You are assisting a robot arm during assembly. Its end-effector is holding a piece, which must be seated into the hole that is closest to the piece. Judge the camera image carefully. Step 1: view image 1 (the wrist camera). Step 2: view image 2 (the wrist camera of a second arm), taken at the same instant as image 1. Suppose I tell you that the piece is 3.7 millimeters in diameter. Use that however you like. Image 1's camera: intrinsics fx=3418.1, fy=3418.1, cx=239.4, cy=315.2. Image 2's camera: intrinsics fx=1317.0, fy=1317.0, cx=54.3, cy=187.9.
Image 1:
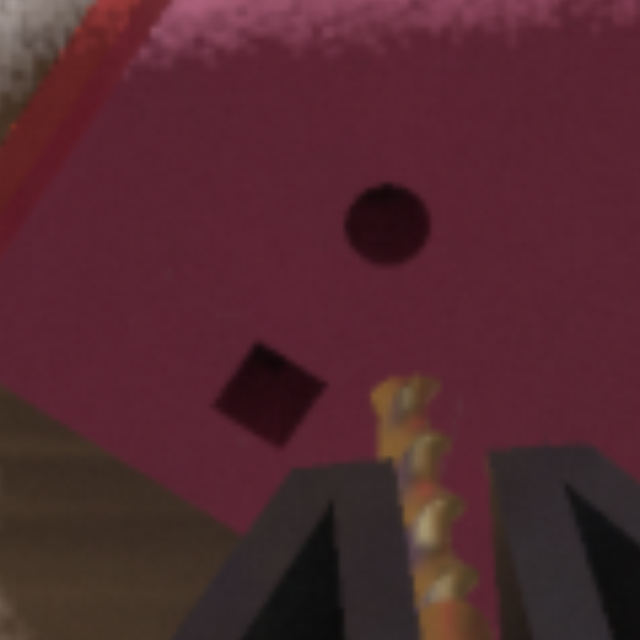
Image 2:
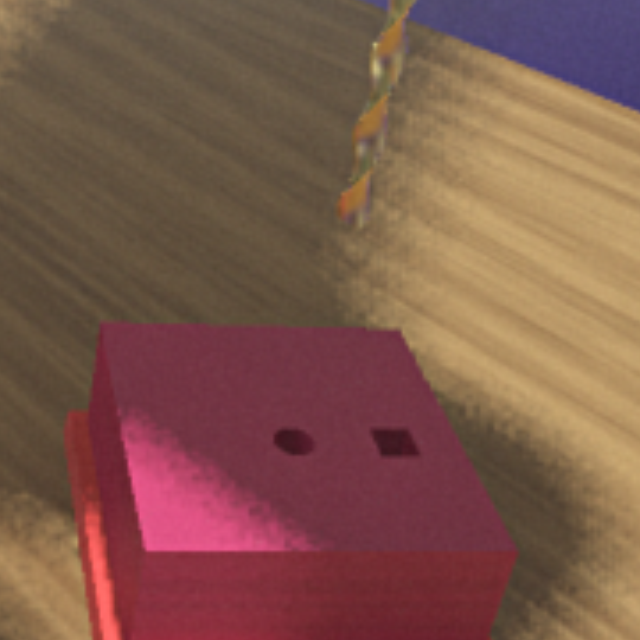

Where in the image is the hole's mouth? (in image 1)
(387, 225)
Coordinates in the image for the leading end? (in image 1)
(406, 391)
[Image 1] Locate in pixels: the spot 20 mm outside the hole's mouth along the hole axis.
(404, 319)
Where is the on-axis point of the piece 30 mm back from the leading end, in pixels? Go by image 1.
(442, 602)
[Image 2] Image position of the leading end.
(350, 219)
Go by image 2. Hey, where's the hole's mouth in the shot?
(294, 441)
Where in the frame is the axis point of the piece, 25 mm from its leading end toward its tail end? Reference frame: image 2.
(398, 9)
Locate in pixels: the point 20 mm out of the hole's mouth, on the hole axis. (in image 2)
(324, 307)
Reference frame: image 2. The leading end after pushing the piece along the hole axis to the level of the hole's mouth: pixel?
(298, 443)
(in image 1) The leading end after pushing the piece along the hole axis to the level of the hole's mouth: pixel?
(379, 229)
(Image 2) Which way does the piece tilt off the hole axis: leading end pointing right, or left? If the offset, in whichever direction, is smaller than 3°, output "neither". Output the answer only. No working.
neither
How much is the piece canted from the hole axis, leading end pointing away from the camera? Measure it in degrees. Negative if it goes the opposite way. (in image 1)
0
